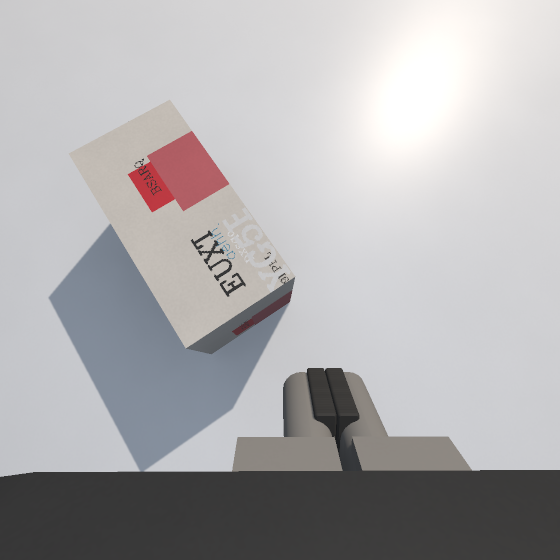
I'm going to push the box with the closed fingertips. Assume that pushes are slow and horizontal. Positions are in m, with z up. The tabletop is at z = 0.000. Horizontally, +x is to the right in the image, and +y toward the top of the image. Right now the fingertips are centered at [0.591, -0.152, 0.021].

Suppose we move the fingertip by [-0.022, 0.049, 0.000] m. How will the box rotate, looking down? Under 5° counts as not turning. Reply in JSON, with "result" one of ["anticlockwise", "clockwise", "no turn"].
{"result": "anticlockwise"}

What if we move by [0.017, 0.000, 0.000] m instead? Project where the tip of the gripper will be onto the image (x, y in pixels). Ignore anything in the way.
[375, 395]

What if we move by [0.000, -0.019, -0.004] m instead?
[323, 455]

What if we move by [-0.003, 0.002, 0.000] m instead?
[314, 389]
